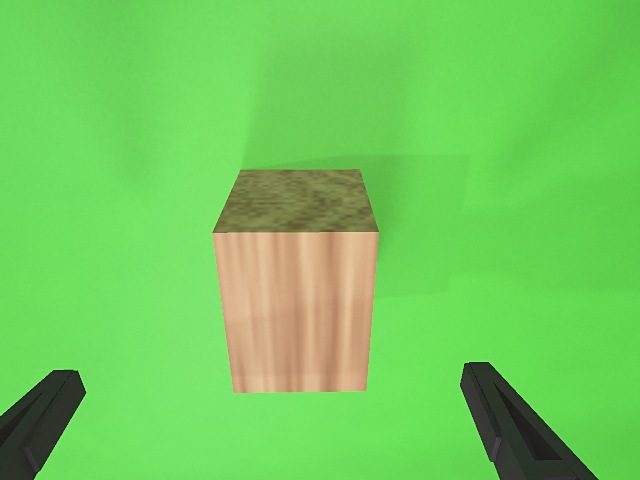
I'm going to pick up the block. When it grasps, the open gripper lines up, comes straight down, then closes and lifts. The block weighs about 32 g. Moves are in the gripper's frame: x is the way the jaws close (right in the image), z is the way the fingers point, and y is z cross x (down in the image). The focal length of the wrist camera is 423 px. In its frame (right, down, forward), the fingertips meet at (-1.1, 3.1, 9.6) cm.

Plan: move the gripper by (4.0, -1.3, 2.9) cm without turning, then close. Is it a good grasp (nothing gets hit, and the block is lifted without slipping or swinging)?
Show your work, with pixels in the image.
Open fingertips: (266, 262) and (580, 257)
Their height above the table: 1.2 cm
Way in: a finger hits the block at (253, 309).
Answer: No.
